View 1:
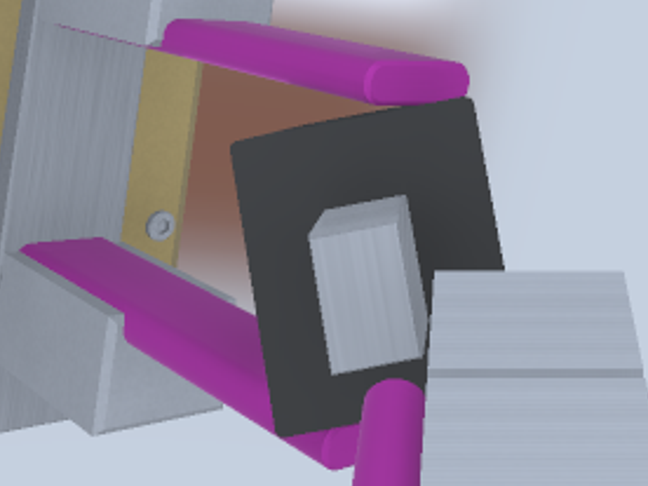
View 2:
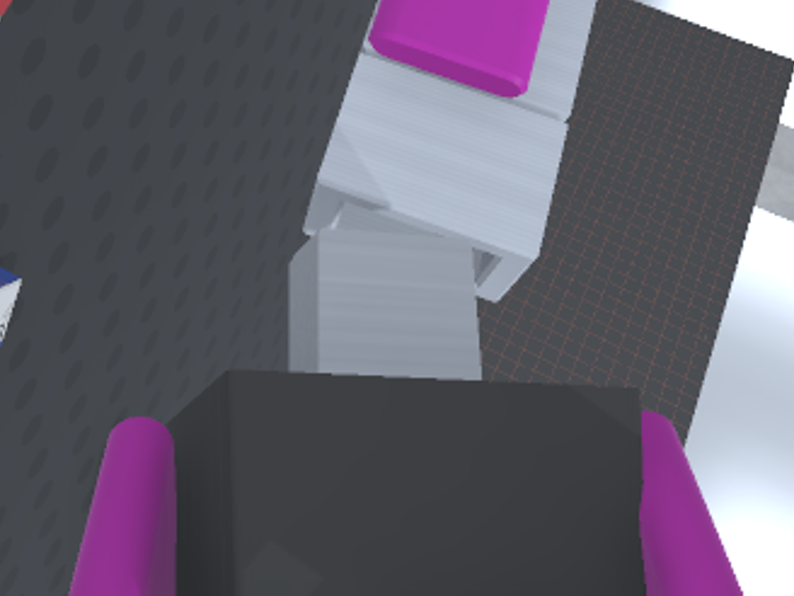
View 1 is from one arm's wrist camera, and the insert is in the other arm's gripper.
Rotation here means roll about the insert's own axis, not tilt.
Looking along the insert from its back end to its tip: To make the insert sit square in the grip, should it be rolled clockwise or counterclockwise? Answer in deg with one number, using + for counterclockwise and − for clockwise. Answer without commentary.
17
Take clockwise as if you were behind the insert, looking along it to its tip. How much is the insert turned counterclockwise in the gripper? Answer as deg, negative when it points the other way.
-17
